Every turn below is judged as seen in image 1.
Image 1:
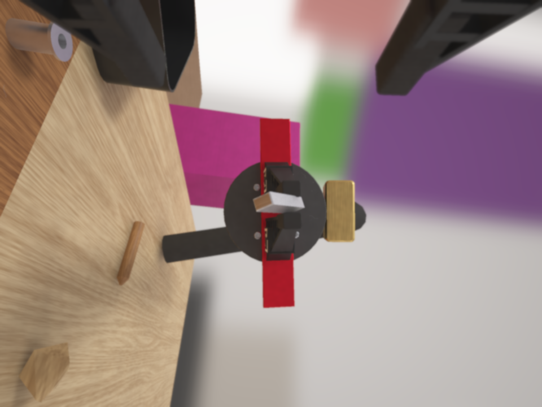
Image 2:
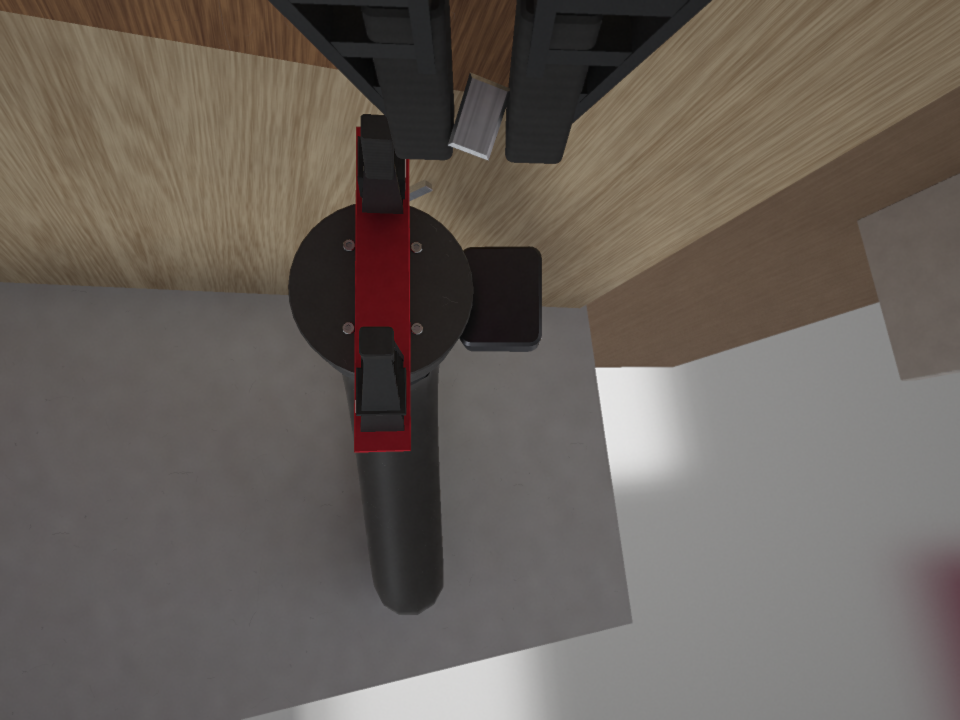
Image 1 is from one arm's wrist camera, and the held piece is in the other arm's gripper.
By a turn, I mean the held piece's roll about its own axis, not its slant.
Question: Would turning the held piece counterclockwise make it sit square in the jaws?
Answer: No
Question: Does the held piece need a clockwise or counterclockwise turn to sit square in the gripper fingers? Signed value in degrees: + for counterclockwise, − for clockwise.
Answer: -17.6
